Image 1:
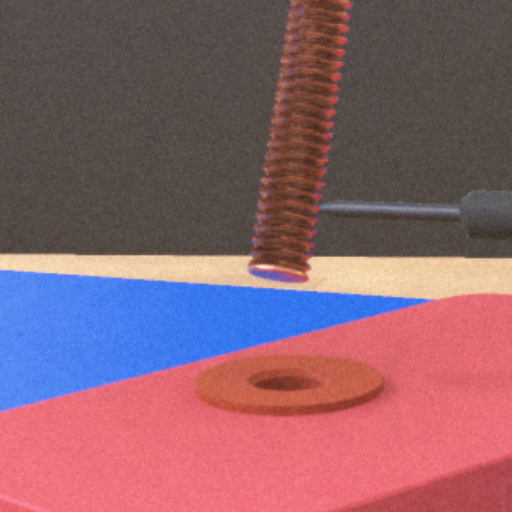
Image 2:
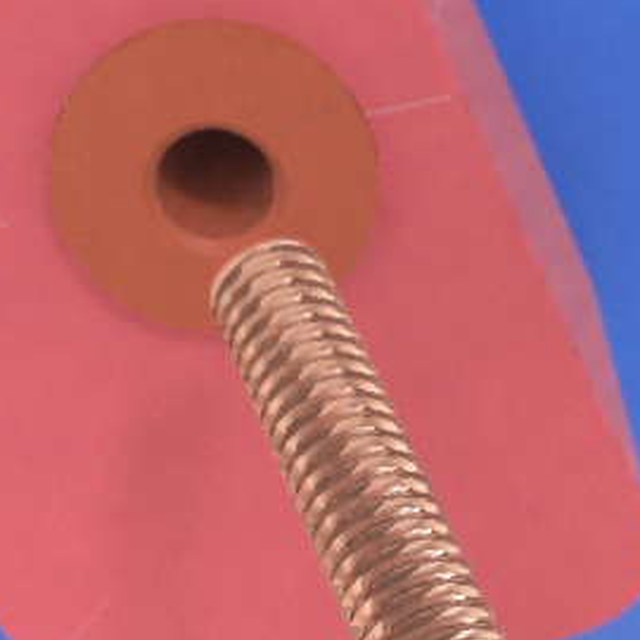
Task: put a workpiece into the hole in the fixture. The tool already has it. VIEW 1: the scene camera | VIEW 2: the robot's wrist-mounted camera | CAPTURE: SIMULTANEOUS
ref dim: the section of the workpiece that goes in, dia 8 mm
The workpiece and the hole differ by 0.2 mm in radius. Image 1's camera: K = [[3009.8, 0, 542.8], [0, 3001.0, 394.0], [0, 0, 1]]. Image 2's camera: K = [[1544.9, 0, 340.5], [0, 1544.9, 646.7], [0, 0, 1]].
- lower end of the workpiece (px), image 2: [265, 280]
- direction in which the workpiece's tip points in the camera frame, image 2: [-0.35, -0.82, 0.45]
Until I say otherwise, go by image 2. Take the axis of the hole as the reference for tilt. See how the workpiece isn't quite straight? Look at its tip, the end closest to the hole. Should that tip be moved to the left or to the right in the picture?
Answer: Right
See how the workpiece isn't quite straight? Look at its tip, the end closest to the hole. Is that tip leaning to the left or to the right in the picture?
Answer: Left
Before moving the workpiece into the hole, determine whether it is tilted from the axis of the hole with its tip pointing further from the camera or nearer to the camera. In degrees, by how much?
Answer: 15° nearer
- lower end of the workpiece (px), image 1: [277, 276]
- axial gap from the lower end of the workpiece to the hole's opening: 12 mm
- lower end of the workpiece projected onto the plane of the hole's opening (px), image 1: [280, 371]
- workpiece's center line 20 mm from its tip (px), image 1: [302, 119]
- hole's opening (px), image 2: [214, 190]
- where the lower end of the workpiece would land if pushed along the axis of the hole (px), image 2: [267, 189]
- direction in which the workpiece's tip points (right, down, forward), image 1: [-0.14, 0.98, -0.14]
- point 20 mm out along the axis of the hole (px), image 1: [285, 221]
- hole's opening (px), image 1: [288, 379]
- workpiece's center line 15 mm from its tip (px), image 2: [346, 459]
